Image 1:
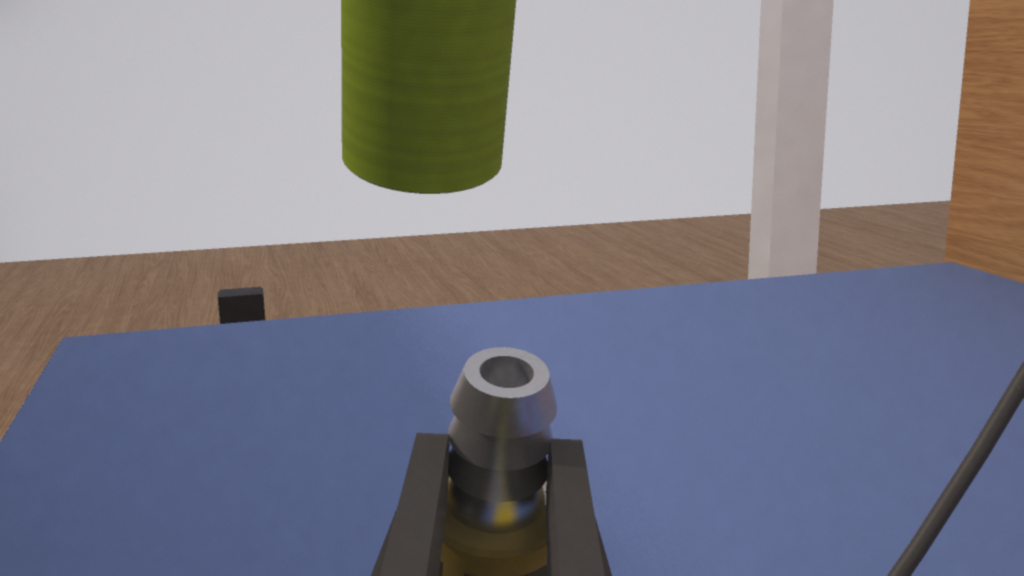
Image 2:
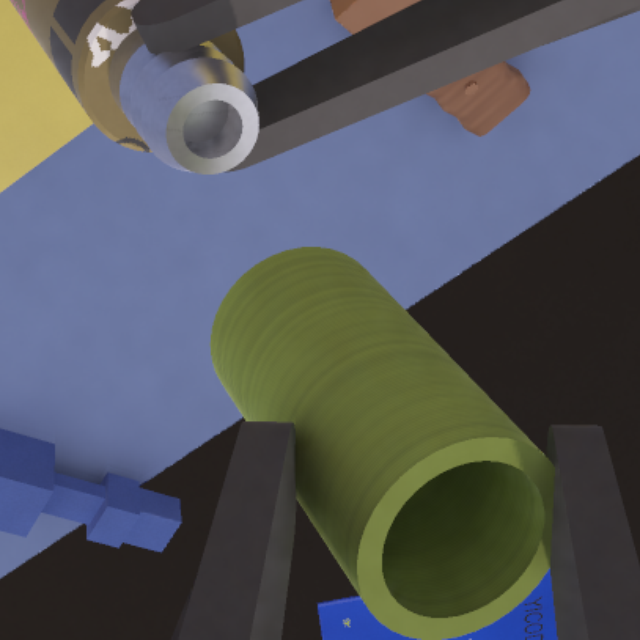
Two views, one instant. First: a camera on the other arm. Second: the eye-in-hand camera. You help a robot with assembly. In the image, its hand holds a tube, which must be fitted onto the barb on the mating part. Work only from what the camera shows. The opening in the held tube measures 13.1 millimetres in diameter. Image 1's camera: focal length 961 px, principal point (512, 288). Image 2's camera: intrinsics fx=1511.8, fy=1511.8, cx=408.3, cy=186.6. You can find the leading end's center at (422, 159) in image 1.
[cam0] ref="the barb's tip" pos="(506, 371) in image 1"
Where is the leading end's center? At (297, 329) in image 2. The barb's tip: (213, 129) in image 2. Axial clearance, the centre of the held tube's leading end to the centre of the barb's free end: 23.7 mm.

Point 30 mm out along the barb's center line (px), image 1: (530, 126)
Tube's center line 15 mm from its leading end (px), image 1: (428, 19)
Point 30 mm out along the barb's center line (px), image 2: (312, 243)
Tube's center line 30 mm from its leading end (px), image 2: (432, 499)
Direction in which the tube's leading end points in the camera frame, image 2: [-0.40, -0.35, 0.85]
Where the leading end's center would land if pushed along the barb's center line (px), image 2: (222, 231)
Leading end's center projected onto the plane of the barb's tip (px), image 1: (415, 344)
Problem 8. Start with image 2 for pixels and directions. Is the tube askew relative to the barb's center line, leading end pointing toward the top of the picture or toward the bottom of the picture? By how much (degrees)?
Down, 1°
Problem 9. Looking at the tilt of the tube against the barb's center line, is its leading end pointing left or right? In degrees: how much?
0°
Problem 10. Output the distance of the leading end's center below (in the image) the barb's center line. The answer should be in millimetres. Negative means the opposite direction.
+11.6
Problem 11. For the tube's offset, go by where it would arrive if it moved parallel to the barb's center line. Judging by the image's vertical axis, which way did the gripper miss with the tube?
Down
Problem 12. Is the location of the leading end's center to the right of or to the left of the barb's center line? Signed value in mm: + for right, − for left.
+0.4
